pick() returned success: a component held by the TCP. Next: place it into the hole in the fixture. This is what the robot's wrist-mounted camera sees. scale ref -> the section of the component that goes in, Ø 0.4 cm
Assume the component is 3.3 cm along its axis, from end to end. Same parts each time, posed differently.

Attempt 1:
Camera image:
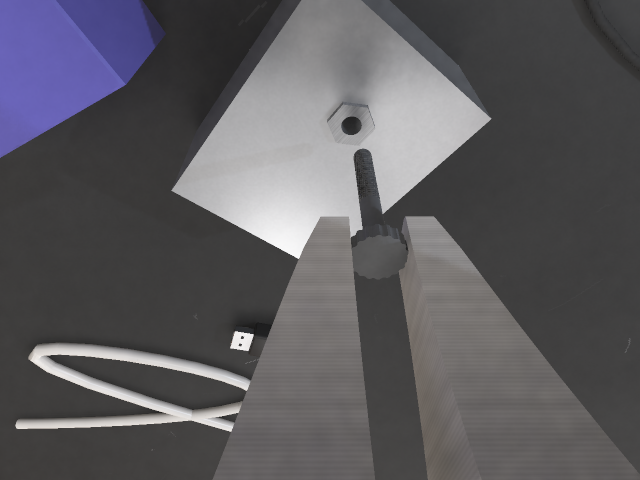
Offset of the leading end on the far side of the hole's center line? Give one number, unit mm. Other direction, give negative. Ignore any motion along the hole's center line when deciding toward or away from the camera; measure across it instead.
+4
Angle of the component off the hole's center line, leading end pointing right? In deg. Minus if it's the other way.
-1
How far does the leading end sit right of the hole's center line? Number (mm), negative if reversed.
+2

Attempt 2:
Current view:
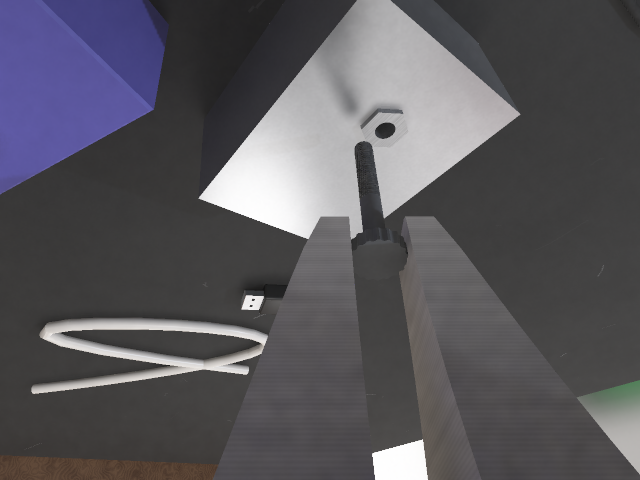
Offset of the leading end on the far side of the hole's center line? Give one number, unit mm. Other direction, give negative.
-2
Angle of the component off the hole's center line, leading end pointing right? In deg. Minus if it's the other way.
+3
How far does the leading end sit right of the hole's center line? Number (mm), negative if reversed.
-6

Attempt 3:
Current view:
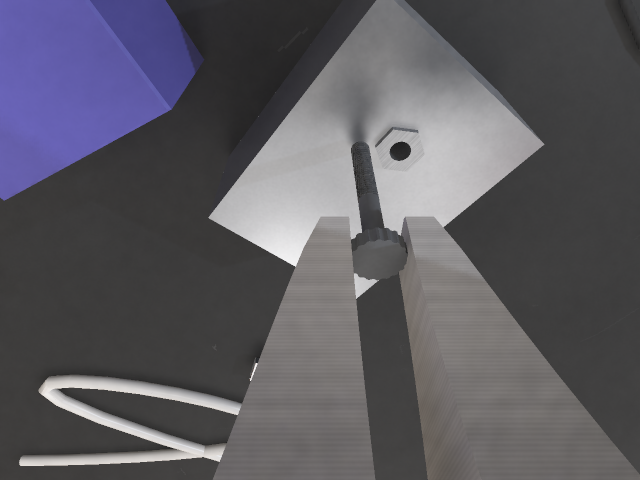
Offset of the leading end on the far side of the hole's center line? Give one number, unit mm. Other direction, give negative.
-4
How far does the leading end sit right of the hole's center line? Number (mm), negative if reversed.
-8
